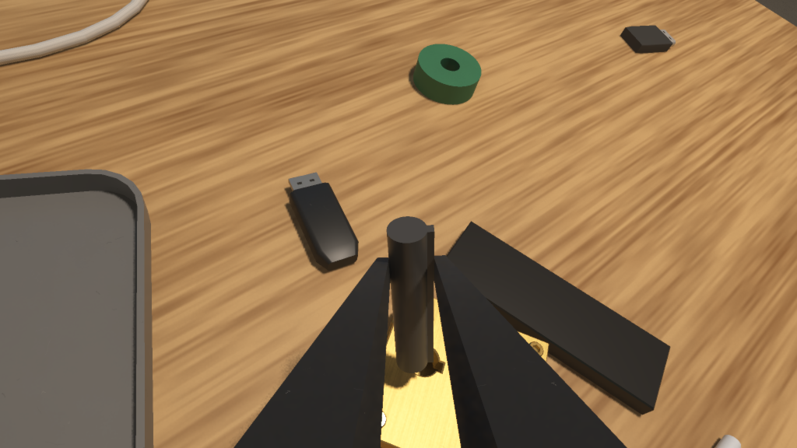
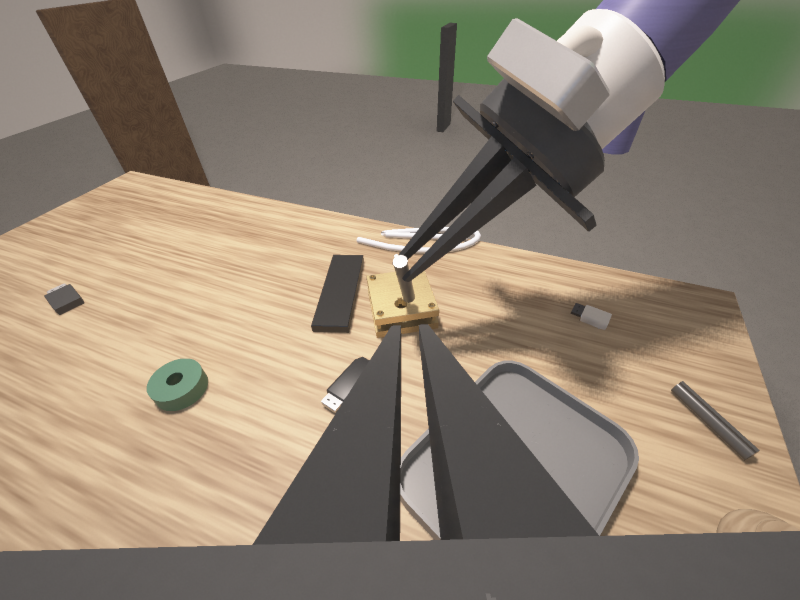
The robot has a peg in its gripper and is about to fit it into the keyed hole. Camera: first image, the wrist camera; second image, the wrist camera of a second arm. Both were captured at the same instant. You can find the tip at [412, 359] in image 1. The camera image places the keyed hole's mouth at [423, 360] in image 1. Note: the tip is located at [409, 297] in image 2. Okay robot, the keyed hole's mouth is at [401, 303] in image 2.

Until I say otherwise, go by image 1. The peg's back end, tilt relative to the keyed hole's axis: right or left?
left
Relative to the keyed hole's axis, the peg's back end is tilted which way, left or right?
left
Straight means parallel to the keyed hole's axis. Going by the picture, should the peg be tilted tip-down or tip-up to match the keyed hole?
tip-up
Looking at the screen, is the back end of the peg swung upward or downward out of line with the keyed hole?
upward
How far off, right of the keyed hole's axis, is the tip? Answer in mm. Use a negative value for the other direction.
-6.9
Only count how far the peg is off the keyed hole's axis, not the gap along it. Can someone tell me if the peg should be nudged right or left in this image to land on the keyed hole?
It should be nudged right.
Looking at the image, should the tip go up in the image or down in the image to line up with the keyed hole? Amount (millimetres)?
up, 4.1 mm
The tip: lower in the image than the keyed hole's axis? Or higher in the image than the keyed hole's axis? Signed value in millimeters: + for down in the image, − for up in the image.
4.1
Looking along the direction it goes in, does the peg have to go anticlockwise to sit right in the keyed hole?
No
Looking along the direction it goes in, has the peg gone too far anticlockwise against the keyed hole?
Yes
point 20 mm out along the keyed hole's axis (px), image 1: [438, 339]
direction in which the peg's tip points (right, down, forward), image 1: [0.04, 0.77, 0.64]
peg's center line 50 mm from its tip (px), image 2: [401, 266]
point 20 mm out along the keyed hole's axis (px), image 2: [400, 286]
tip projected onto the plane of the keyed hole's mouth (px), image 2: [409, 306]
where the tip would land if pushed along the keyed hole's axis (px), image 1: [404, 370]
